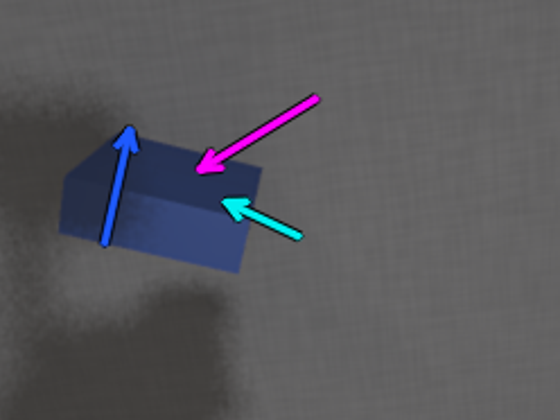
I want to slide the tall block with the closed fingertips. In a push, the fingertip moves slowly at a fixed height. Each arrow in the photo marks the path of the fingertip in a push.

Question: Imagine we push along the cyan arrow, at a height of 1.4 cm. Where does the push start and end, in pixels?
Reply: From (298, 236) to (226, 202)

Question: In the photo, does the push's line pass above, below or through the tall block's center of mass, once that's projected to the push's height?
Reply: Through it

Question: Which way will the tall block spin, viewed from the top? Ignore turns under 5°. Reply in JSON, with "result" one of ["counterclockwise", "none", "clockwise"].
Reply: {"result": "none"}
